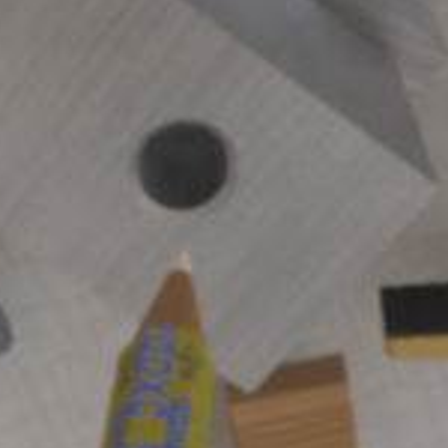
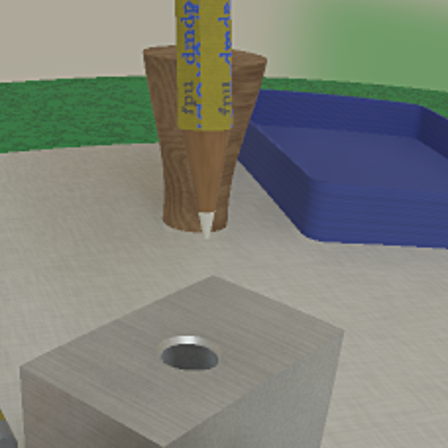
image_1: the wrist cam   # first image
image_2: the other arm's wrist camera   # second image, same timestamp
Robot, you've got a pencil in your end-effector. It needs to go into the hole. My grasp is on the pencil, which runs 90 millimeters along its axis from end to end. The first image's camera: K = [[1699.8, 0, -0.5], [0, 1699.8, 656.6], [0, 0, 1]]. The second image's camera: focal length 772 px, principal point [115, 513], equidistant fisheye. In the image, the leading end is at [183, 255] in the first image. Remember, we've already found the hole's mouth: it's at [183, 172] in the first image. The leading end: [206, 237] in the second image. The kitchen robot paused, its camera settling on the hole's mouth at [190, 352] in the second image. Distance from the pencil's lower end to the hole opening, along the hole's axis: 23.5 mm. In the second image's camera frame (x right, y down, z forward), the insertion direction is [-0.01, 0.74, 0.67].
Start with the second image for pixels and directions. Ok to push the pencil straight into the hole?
Not yet. Tilt the pencil's rear end 4° right and 7° closer to the camera, pivoting on its leading end. Shift the pencil 1.3 mm left and 1.0 mm closer to the camera. Then push it straight in.
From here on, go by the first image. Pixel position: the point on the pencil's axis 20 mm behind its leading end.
[167, 362]
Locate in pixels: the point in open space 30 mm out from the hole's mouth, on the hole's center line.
[194, 295]
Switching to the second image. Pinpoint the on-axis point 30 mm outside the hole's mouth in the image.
[201, 205]
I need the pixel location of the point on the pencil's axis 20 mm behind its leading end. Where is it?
[205, 127]
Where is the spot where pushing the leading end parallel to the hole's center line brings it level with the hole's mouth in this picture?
[197, 350]
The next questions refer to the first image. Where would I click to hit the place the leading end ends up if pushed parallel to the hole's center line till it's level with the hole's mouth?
[175, 162]
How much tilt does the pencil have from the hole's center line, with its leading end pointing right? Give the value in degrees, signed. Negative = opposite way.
7
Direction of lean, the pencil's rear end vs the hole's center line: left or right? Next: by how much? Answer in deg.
7° left
